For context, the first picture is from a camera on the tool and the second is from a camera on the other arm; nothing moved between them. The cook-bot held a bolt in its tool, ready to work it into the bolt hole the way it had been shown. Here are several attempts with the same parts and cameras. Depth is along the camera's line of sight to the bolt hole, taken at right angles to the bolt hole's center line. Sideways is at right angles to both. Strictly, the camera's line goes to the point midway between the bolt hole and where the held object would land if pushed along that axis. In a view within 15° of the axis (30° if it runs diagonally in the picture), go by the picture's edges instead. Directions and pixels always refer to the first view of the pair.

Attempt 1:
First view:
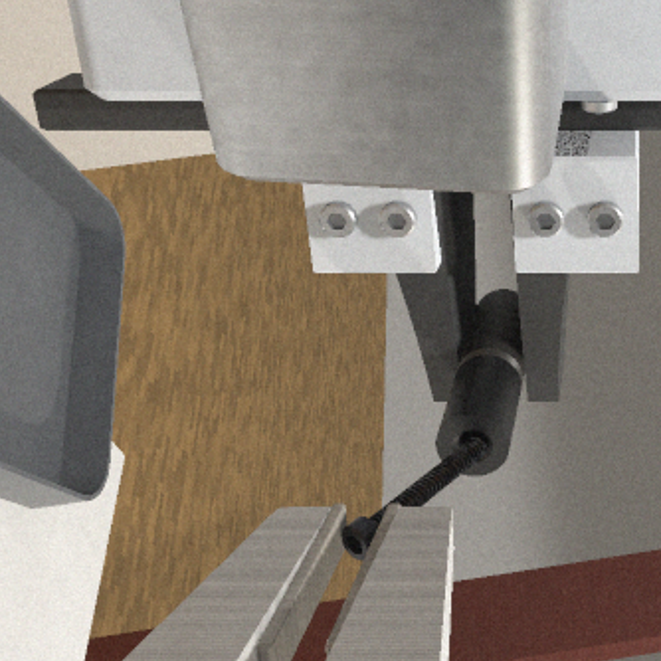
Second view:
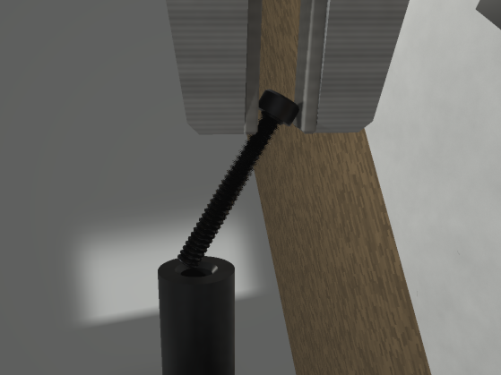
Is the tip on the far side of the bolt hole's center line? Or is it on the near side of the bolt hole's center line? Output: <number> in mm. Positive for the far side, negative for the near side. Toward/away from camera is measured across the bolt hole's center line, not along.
-1.3
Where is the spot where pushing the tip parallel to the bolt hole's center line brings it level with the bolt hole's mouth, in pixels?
[480, 439]

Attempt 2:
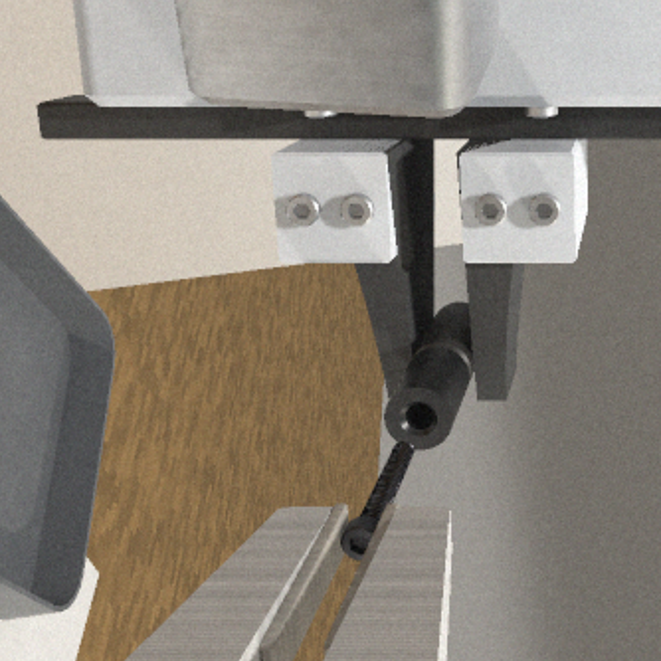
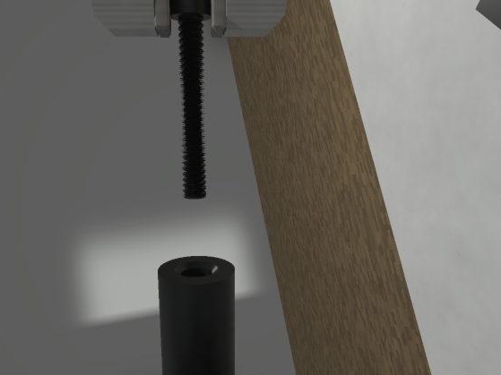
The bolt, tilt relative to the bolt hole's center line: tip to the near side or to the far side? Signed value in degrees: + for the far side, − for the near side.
0
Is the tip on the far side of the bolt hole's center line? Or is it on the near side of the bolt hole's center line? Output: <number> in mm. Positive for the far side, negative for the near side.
0.0
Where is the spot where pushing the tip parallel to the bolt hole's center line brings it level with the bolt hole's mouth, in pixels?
[418, 419]
